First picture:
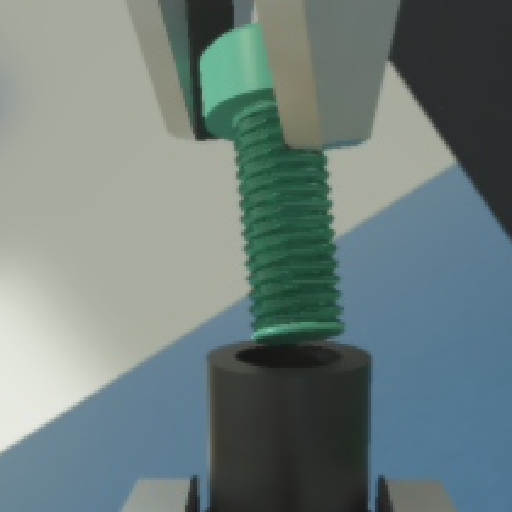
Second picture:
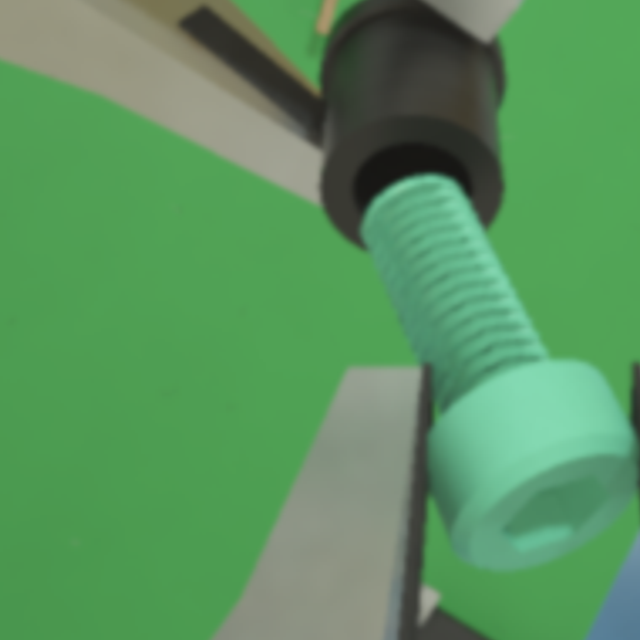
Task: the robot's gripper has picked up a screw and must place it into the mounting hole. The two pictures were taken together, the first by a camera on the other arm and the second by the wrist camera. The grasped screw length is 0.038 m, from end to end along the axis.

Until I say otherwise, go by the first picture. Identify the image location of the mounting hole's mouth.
[288, 355]
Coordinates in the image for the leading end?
[298, 337]
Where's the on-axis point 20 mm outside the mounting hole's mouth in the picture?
[289, 189]
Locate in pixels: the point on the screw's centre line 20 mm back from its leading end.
[283, 181]
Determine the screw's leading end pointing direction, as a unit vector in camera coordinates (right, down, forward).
[0.09, 0.98, -0.18]
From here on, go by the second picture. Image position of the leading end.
[413, 214]
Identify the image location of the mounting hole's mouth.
[412, 191]
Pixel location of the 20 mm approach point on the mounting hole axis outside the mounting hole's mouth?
[411, 322]
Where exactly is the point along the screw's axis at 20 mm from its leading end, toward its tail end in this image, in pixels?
[481, 357]
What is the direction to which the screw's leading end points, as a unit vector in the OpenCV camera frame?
[-0.39, -0.63, 0.67]
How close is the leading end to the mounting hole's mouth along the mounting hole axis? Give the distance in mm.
2 mm
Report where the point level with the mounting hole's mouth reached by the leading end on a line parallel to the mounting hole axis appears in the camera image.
[413, 202]
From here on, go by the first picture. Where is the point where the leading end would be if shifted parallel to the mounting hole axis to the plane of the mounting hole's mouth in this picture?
[298, 353]
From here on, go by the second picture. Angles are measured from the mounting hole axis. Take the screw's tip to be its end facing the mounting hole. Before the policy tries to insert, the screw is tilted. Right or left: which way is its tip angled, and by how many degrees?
Left, 19 degrees
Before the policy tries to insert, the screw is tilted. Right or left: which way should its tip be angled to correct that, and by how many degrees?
Right, 19 degrees
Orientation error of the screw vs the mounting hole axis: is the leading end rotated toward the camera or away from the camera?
Toward
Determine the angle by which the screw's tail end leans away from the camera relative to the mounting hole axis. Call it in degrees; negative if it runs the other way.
7
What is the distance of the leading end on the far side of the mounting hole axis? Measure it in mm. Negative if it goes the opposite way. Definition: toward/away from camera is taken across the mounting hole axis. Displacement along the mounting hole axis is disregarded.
2
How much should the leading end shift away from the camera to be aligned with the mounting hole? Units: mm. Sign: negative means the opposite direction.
-2
